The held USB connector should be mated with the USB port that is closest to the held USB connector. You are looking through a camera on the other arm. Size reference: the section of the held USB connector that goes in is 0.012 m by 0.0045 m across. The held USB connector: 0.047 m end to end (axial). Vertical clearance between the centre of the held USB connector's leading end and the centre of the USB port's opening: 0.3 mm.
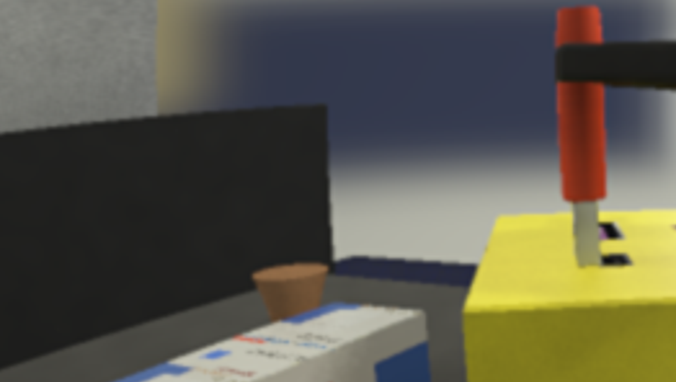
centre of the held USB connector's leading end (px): (587, 260)
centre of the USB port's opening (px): (613, 260)
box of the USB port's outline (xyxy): [599, 254, 629, 266]
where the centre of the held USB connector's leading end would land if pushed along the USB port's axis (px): (587, 261)

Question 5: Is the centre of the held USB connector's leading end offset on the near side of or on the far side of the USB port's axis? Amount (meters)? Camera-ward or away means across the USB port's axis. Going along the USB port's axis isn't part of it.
Can't tell exactly from this view: somewhere between 0.0040 m to the near side and 0.0080 m to the far side. I'd look again from closer, or from another side.

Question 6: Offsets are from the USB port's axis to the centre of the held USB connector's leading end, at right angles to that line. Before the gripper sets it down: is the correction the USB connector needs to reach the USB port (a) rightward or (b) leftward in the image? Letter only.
a

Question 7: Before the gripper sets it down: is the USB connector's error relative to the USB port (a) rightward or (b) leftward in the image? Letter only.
b

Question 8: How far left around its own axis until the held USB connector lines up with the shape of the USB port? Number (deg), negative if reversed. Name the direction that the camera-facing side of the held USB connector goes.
0

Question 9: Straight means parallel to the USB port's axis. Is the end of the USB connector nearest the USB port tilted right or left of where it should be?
right

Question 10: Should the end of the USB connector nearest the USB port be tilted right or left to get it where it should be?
left
